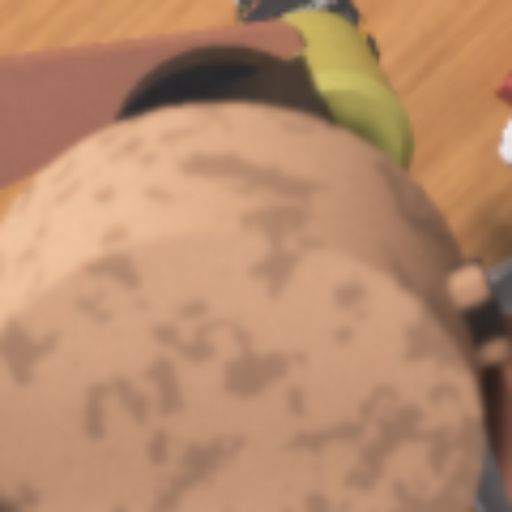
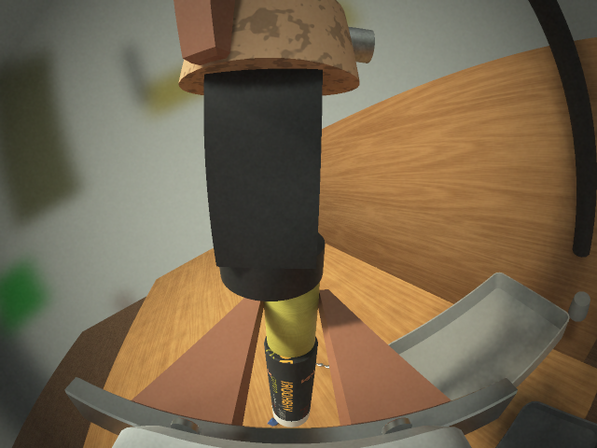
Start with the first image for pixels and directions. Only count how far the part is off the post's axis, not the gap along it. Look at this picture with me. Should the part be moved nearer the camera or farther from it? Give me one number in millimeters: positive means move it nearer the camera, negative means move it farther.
-2.4 mm

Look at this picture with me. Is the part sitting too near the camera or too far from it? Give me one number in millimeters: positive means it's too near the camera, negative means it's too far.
+2.4 mm

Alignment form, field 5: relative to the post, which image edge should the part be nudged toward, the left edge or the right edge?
Right edge

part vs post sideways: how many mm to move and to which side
14.8 mm, right
